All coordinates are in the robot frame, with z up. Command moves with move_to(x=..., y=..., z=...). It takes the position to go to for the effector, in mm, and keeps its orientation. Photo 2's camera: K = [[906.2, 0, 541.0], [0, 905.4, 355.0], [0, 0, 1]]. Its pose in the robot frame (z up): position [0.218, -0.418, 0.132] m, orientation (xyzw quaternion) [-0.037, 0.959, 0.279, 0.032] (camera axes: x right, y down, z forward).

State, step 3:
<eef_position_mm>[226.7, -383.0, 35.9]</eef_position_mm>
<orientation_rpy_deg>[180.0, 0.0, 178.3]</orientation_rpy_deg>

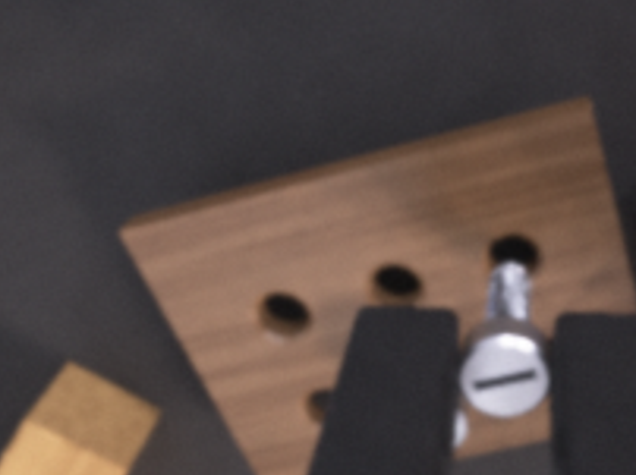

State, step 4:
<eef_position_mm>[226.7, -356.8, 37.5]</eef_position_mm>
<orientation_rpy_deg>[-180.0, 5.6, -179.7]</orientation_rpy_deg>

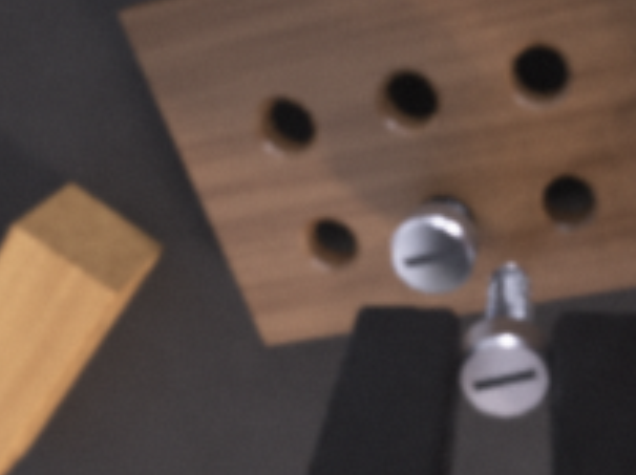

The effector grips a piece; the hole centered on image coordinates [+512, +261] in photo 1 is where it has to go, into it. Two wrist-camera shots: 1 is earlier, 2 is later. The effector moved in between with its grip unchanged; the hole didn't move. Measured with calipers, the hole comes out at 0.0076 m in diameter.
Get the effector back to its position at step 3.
move_to(x=226.7, y=-383.0, z=35.9)

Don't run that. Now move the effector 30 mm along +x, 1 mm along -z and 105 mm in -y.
move_to(x=256.7, y=-461.8, z=36.5)
